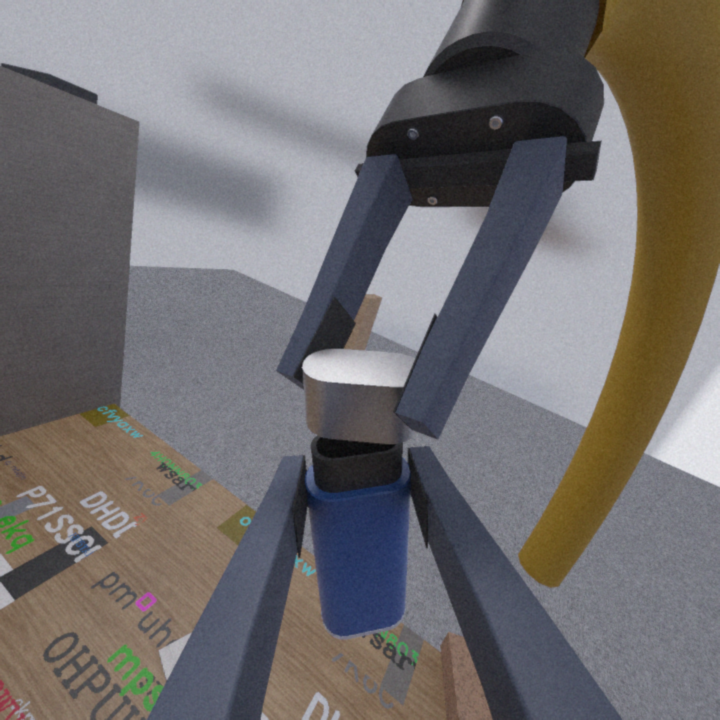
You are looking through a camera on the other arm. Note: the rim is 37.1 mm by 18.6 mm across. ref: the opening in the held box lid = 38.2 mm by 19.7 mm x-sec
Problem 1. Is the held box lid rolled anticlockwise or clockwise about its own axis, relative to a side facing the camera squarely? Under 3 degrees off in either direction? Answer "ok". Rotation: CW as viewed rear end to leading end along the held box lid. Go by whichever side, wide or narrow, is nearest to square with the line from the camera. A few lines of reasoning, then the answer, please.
Across its leading end, its midline runs from [307, 415] to [417, 425]
Square to the camera, that would run from [306, 418] to [417, 423]
So it's rolled about 4° clockwise
Answer: clockwise
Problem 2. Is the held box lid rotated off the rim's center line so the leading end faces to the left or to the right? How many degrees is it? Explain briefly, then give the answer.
Leading end at [361, 420]
20 mm back along its center line: [363, 375]
If it were straight, that would be at [360, 374]
The difference has a component of 3.0 px to the right
At about 2.8 px/mm, that's 3.0 / 2.8 = 1.1 mm
Its rear end leans asin(1.1 / 20) = 3° that way, so its leading end points to the left
Answer: 3 degrees left
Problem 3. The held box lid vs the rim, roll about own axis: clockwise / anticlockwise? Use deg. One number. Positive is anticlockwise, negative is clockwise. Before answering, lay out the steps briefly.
Across its leading end, its midline runs from [307, 415] to [417, 425]
Matched to the rim, that would run from [305, 425] to [414, 415]
So it's rolled about 16° clockwise
Answer: -16
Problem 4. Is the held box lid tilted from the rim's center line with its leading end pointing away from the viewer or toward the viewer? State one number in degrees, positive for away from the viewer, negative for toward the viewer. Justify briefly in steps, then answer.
If it were straight, the held box lid would be seen about 55° from end-on
It's seen about 52° from end-on
Its rear end leans 55 - 52 = 3° toward the viewer, so its leading end points away from the viewer
Answer: 3
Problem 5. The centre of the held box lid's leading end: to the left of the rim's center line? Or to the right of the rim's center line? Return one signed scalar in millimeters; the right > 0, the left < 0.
2.1
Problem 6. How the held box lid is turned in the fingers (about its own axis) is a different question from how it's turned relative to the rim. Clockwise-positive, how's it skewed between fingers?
-29°
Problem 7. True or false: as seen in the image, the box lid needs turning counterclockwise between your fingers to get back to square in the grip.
False
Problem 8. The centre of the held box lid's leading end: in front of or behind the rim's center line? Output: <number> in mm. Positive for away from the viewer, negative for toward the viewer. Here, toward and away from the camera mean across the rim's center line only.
-1.9
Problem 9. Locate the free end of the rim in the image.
[356, 441]
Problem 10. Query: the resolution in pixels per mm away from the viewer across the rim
1.6
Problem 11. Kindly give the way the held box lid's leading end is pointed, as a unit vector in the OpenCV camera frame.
[-0.02, 0.89, 0.47]
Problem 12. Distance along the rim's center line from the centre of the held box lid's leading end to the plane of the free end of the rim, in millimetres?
11.2 mm
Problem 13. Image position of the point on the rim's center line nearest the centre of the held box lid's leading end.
[356, 418]
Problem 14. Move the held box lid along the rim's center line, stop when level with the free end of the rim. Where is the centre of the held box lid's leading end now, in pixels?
[362, 444]
